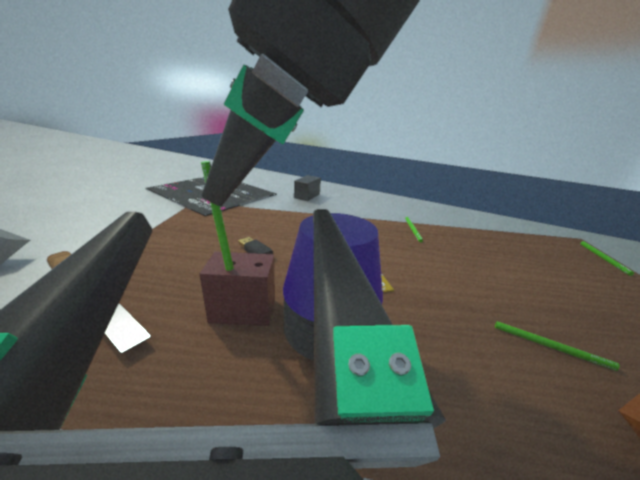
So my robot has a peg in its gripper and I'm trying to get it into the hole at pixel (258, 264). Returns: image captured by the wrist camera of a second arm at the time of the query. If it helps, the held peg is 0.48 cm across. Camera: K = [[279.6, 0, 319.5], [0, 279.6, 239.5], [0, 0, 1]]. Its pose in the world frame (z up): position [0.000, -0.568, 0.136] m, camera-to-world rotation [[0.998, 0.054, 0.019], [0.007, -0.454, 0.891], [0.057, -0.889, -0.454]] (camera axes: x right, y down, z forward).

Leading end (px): (229, 268)
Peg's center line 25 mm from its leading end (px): (221, 231)
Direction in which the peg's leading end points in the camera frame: [0.06, 0.91, 0.41]
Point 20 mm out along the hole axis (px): (257, 236)

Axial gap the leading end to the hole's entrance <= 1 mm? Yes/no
Yes
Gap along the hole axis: 0.5 mm
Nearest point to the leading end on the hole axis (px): (258, 263)
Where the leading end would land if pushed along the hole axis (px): (229, 269)

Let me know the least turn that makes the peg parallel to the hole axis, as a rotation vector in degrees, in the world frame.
[3, 7, 0]

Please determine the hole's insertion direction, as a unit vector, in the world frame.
[0.00, 0.00, -1.00]

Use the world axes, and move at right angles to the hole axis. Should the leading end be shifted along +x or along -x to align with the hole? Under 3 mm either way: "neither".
+x

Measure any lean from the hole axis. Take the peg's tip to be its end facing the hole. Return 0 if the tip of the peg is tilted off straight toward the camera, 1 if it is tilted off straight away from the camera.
0

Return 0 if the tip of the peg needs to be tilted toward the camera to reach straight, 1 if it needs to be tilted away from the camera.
1

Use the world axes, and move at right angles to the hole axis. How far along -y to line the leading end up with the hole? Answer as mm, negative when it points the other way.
-7.0

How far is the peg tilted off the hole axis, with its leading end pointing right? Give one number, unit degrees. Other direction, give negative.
+6
